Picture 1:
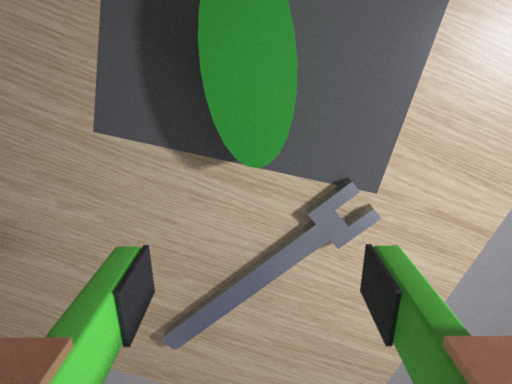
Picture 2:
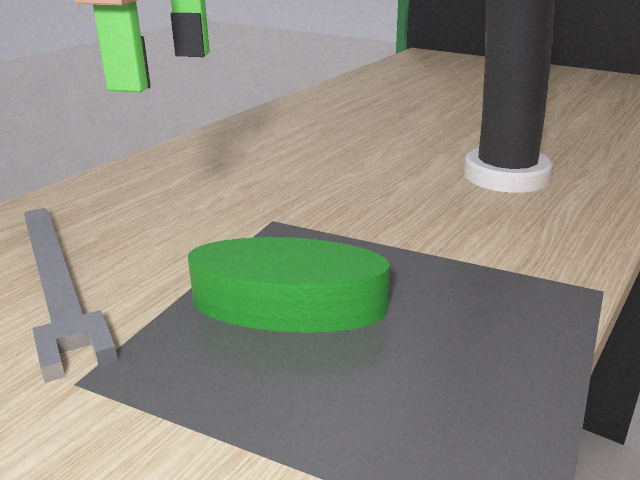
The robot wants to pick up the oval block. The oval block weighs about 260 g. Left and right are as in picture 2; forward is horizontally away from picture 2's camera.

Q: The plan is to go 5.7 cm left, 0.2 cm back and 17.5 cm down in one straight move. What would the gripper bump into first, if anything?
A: The wrench
